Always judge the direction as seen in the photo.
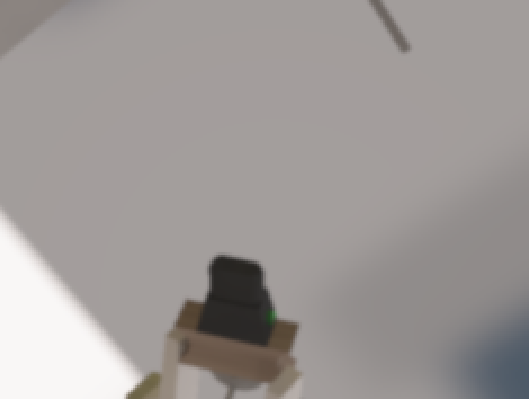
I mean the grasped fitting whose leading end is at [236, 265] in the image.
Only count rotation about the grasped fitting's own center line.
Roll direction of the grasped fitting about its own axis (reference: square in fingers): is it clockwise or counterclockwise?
counterclockwise
